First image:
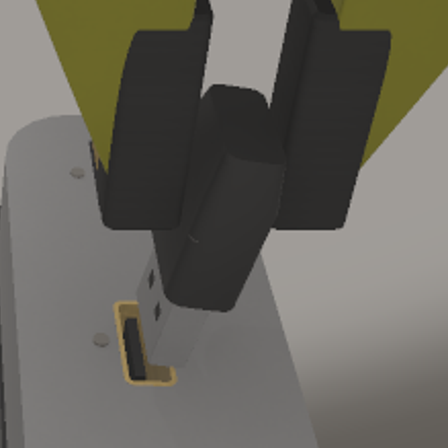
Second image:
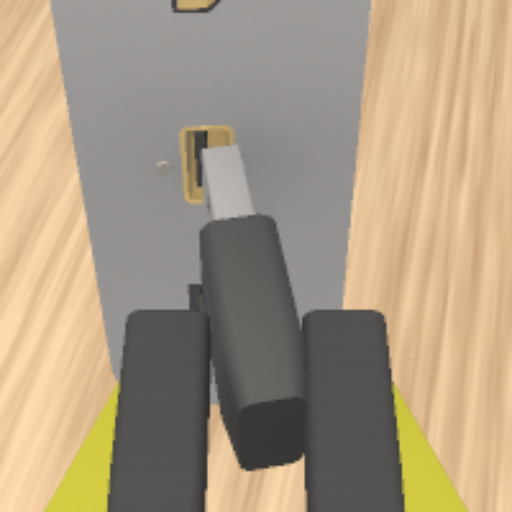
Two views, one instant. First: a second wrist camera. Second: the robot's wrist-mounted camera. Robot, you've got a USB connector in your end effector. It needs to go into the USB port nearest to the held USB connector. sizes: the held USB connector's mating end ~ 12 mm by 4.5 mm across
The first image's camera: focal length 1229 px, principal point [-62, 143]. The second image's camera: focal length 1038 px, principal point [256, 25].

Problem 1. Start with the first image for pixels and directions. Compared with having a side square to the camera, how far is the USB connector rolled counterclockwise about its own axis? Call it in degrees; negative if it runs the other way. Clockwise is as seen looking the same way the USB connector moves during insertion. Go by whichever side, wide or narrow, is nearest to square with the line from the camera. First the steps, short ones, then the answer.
Across its tip, its midline runs from [141, 327] to [176, 332]
Square to the camera, that would run from [141, 322] to [176, 337]
So it's rolled about 24° counterclockwise
Answer: 24

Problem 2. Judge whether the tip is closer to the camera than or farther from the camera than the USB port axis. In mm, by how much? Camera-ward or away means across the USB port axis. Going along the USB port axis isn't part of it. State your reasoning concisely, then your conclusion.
The first image: tip at [158, 329], USB port at [144, 342]
The second image: tip at [221, 179], USB port at [208, 165]
Let g be the gap along the axis, d the offset away from the first image's camera, and s the offset to the right in the first image
s ≈ 1.4 mm
In the first image it looks 1.8 mm out along the axis: 0.69 g + 0.72 d = 1.8
In the second image it looks 1.6 mm out along the axis: 0.75 g - 0.64 d + 0.17 s = 1.6
Solving: g = 2.2 mm, d = 0.4 mm
Answer: farther, 0.4 mm

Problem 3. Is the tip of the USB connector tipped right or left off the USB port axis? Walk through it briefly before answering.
Tip at [158, 329]
30 mm back along its center line: [239, 140]
If it were straight, that would be at [201, 135]
The difference has a component of 38.1 px right
At about 9.57 px/mm, that's 38.1 / 9.57 = 4.0 mm
Its back end leans asin(4.0 / 30) = 8° that way, so its tip points left
Answer: left

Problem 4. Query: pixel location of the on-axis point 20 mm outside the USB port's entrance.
[169, 220]

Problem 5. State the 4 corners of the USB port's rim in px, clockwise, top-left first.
[117, 304], [157, 305], [172, 382], [129, 381]

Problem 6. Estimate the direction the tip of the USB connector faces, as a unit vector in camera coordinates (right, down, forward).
[-0.18, 0.77, 0.62]

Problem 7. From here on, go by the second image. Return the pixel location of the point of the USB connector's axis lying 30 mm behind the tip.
[267, 412]

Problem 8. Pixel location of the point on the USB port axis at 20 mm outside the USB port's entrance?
[209, 308]

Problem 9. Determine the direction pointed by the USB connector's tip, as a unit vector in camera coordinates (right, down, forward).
[-0.18, -0.65, 0.74]

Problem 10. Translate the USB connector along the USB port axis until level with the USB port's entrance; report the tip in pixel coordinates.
[220, 165]

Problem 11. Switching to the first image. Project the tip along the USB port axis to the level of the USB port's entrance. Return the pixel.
[156, 342]
